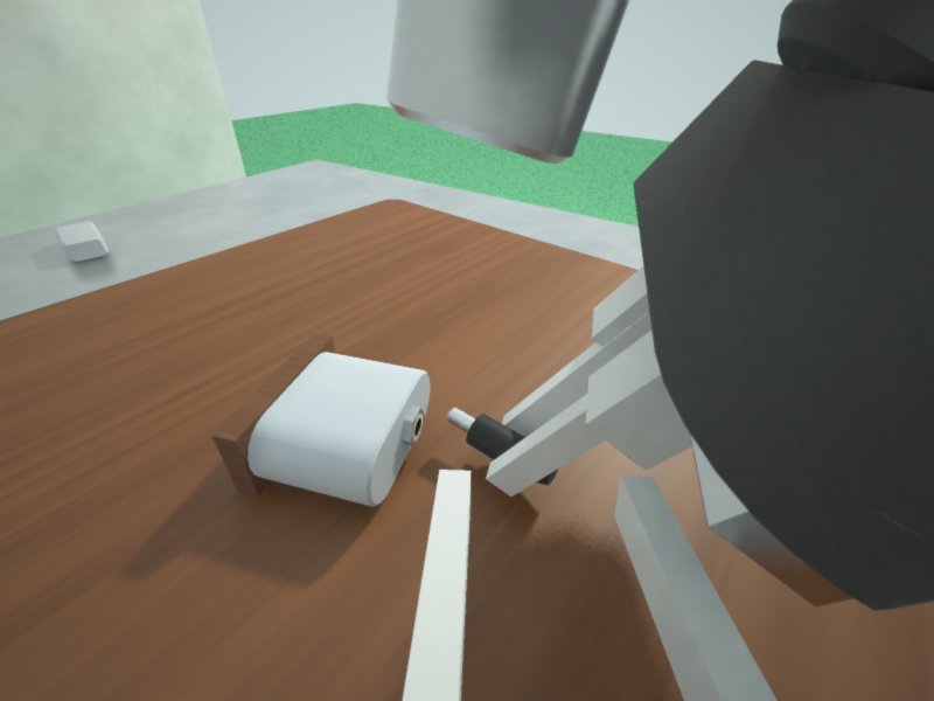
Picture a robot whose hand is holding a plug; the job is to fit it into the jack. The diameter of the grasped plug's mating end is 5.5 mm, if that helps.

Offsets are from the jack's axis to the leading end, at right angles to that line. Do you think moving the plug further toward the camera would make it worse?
No

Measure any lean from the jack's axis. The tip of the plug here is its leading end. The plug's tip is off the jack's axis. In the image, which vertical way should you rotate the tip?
Down

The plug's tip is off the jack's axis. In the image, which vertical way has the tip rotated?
Up

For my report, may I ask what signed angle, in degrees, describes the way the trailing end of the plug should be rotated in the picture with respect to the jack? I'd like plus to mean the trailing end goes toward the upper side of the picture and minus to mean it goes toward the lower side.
+17°

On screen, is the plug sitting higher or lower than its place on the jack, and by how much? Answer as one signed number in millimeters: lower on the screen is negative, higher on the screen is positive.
+7 mm

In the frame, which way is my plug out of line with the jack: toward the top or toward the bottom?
top

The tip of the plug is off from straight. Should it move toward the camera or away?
toward
